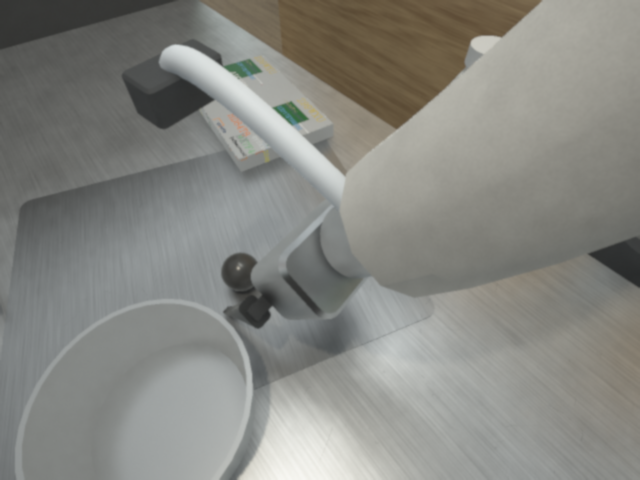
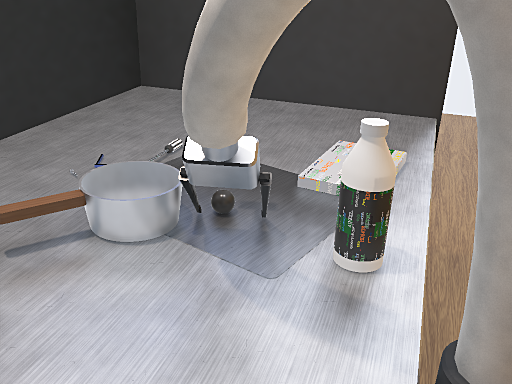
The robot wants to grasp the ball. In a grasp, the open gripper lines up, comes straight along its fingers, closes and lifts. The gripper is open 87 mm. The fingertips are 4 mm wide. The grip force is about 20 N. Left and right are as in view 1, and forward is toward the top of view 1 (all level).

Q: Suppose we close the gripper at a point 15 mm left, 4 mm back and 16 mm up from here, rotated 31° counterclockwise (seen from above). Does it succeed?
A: Yes
